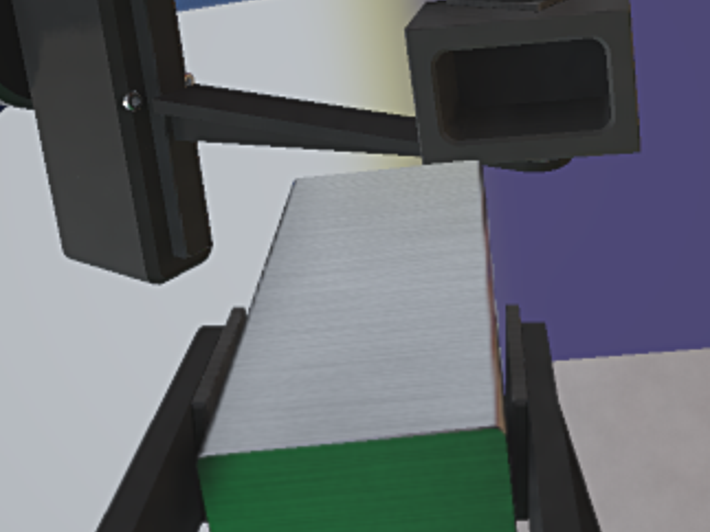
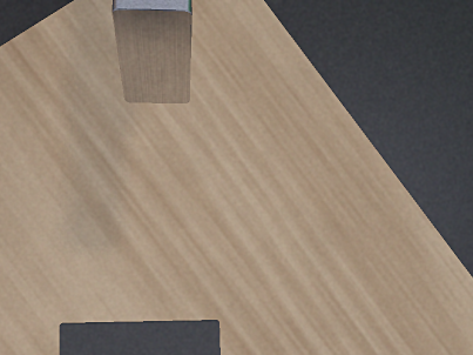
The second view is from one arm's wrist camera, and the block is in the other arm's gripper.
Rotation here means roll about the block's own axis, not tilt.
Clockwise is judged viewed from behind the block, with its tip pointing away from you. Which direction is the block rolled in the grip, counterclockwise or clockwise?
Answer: counterclockwise
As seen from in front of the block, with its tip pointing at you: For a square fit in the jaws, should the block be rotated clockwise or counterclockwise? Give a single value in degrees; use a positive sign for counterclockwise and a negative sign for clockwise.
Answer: 5.1
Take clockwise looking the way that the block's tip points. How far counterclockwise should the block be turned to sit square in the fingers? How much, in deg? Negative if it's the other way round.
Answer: -5.1
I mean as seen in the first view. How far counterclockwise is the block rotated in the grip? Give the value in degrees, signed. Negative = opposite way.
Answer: 5.1
